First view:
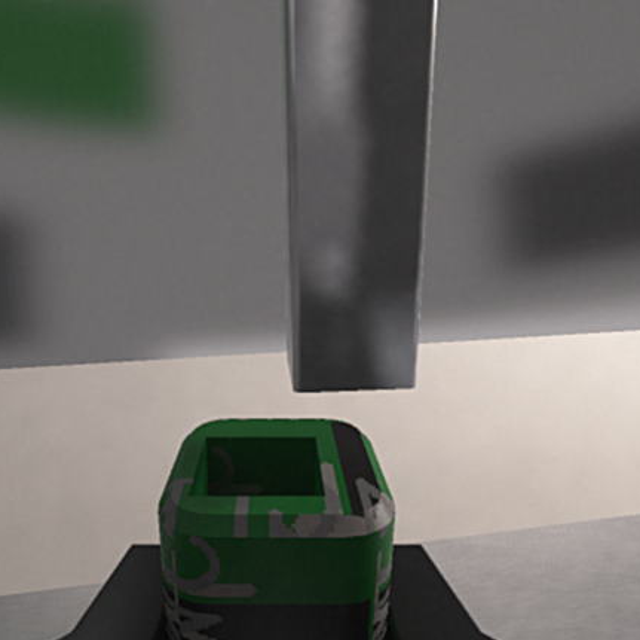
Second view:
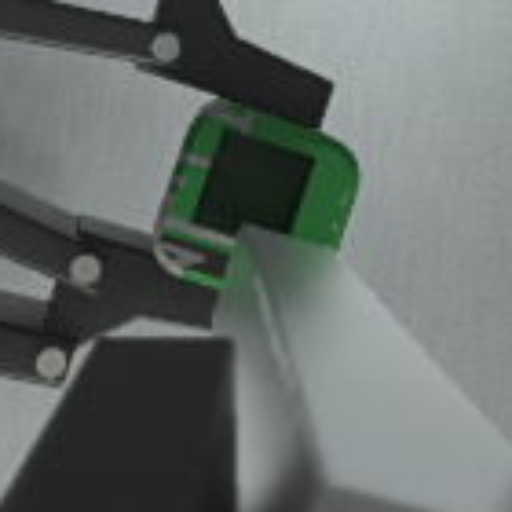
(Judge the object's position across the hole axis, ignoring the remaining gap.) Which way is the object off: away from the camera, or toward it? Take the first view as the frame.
away
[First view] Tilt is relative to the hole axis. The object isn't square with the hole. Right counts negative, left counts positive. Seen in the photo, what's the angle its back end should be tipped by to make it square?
-2°
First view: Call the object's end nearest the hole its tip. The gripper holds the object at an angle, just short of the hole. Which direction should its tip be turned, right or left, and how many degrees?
Left, 2 degrees
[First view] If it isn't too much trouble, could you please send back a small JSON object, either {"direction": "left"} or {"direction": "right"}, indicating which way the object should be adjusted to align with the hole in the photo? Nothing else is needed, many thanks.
{"direction": "left"}
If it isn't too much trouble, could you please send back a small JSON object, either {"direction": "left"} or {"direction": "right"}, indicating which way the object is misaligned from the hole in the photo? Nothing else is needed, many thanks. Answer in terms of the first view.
{"direction": "right"}
